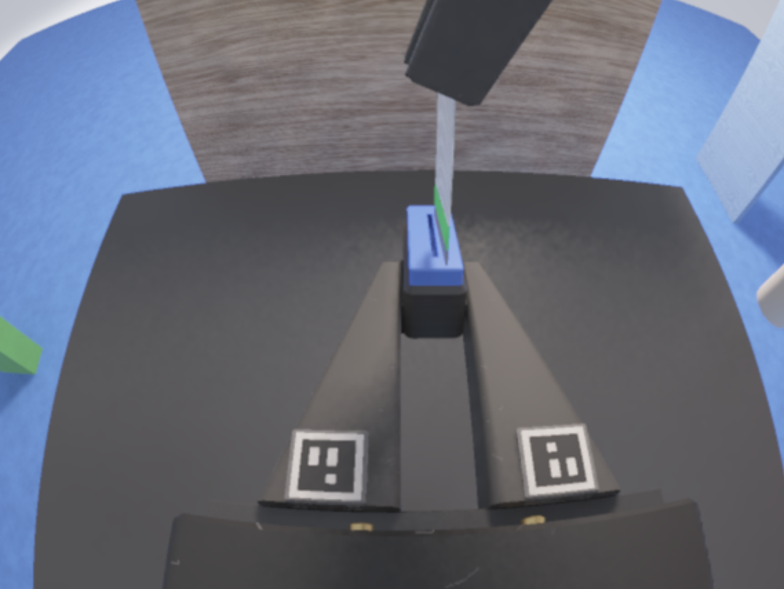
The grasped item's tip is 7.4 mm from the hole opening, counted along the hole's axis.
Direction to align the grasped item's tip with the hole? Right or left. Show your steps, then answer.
Leading end at [440, 238], hole at [432, 233]
Gap along the axis ≈ 7.4 mm
Pushed straight in, it lands at [439, 263]
Its miss has a component of 8.2 px right
Scale that way ≈ 3.61 px/mm
Offset = 8.2 / 3.61 = 2.3 mm
Final answer: Left
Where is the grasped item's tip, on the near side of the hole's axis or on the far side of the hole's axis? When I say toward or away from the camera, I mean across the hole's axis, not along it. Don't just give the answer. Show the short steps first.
Leading end at [440, 238], hole at [432, 233]
Gap along the axis ≈ 7.4 mm
Pushed straight in, it lands at [439, 263]
Its miss has a component of 29.6 px to the near side
Scale that way ≈ 1.79 px/mm
Offset = 29.6 / 1.79 = 16.5 mm
Final answer: Near side
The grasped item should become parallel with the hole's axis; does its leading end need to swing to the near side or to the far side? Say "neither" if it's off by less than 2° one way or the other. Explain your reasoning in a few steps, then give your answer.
If it were straight, the grasped item would be seen about 61° from end-on
It's seen about 61° from end-on
Its rear end leans 61 - 61 = 0°
Final answer: neither
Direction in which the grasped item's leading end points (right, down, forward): [0.01, 0.78, 0.62]
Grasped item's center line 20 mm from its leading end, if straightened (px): [443, 162]
